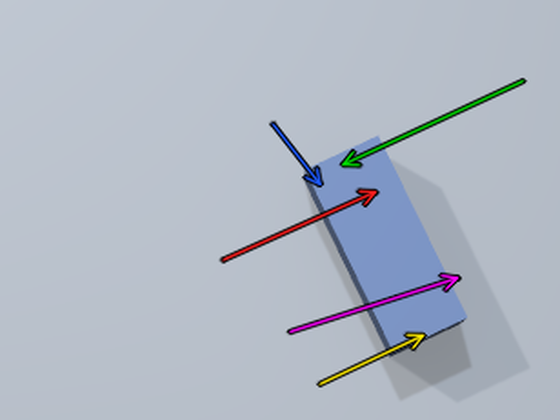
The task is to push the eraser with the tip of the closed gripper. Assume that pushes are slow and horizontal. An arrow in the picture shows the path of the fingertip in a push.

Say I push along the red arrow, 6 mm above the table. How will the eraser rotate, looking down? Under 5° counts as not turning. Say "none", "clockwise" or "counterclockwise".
clockwise
